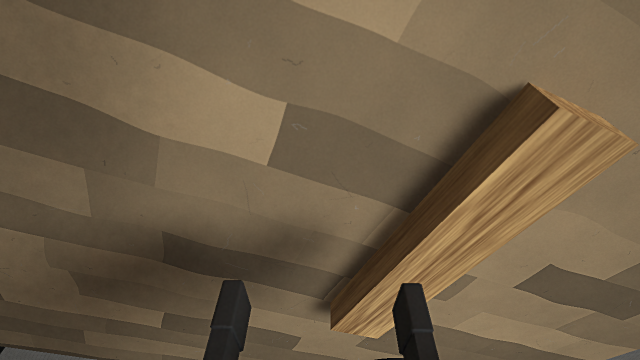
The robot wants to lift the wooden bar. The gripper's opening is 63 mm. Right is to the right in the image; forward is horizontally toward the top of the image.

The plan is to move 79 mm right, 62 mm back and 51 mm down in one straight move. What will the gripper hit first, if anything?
The wooden bar

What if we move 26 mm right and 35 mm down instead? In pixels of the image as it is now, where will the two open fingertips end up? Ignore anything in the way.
(311, 230) and (435, 232)

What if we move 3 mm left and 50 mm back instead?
(257, 340) and (375, 342)

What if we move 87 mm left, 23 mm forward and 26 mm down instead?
(54, 211) and (196, 213)

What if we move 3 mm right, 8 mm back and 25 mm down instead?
(267, 255) and (391, 257)

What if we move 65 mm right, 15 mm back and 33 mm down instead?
(383, 251) and (500, 253)

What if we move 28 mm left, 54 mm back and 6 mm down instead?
(214, 332) and (327, 334)

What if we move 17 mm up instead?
(239, 335) and (403, 338)
